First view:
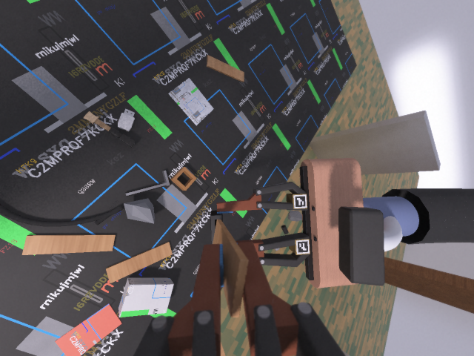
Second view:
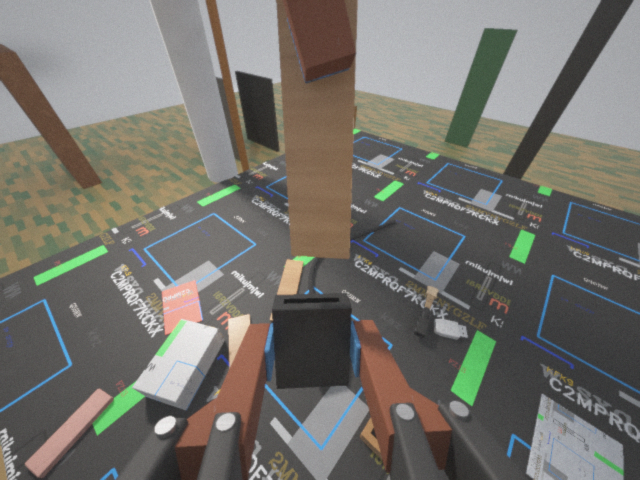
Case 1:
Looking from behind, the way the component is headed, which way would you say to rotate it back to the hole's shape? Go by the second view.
Counterclockwise.
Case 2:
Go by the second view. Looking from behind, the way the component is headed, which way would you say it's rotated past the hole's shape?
Clockwise.
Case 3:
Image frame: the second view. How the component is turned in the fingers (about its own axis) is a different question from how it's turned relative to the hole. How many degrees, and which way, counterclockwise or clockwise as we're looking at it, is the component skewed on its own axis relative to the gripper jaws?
12.5 degrees clockwise
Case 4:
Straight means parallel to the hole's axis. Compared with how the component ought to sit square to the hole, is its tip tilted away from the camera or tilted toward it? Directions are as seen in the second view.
Away from the camera
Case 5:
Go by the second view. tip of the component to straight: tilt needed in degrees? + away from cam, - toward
-4.9°
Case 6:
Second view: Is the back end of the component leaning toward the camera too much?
Yes
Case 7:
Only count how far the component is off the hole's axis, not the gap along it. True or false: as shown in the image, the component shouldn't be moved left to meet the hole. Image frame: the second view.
False
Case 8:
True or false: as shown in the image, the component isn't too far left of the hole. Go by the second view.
True
